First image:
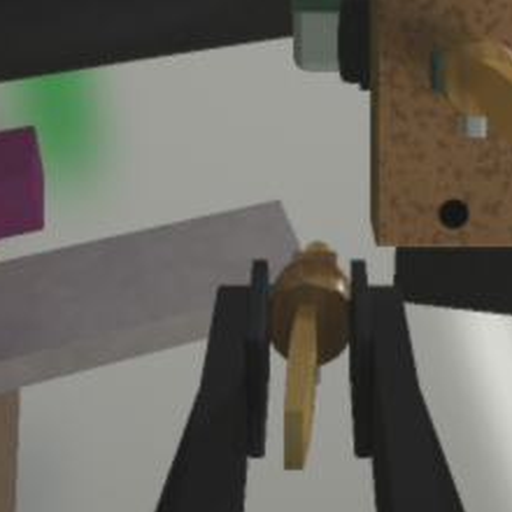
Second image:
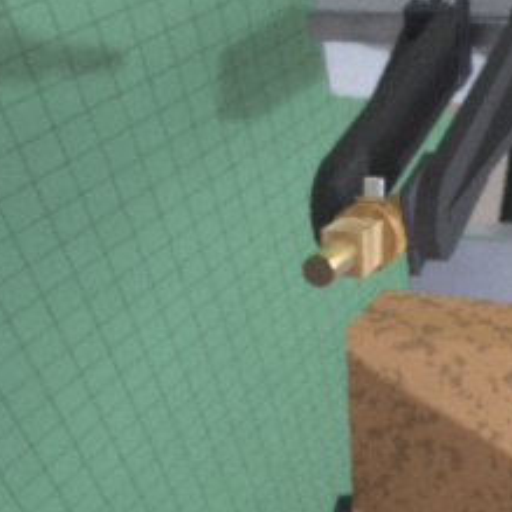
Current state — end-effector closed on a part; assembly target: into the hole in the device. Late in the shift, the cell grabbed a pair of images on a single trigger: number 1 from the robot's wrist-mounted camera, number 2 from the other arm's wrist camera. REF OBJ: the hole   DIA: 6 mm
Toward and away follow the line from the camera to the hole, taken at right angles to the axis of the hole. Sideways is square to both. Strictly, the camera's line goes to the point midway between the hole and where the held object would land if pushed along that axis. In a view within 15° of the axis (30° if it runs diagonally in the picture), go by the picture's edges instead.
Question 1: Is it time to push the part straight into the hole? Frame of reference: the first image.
No. Tilt the part's tail end 6° to the far side, pivoting on its tip. Move the part 27 mm right and 1 mm to the near side. Then guide it straight in.
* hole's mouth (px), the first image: (453, 214)
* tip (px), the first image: (317, 255)
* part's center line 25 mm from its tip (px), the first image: (311, 302)
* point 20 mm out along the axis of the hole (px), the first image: (475, 255)
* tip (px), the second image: (318, 271)
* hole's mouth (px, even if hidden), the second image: (475, 335)
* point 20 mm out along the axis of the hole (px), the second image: (500, 288)
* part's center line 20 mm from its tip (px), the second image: (358, 243)
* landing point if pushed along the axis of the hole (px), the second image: (316, 272)
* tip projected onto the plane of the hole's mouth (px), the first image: (317, 254)
